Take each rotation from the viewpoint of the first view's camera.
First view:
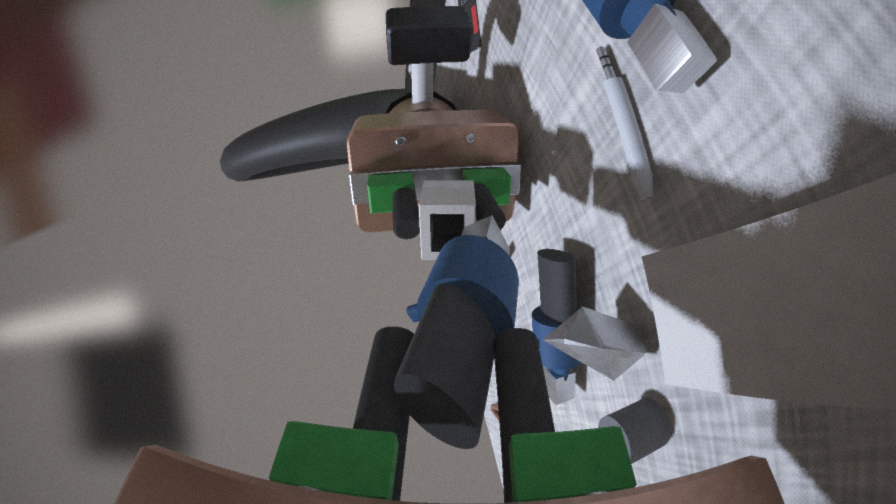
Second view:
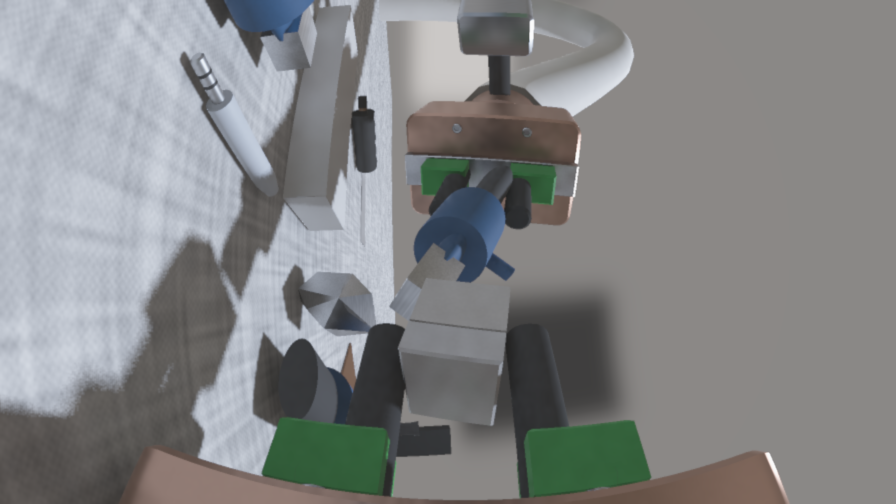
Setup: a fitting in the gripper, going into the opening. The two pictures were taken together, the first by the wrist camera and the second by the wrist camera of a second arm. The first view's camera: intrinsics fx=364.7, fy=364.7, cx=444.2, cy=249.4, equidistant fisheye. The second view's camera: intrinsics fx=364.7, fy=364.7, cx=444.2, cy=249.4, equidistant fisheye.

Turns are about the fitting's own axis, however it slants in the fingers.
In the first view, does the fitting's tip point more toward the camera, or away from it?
away

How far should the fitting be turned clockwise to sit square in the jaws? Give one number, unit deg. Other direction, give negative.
30
